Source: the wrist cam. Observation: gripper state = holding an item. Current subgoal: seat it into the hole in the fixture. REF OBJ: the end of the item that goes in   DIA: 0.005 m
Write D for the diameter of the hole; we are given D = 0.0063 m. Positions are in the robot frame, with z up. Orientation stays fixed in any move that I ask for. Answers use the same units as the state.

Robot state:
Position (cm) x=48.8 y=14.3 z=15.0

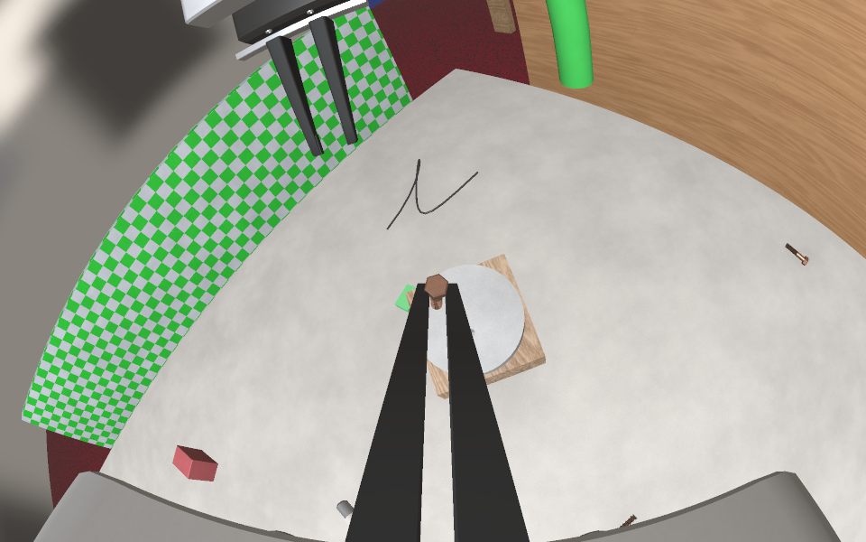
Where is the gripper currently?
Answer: x=48.8 y=14.3 z=15.0
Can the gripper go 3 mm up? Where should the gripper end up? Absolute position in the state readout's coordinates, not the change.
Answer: x=48.8 y=14.3 z=15.3
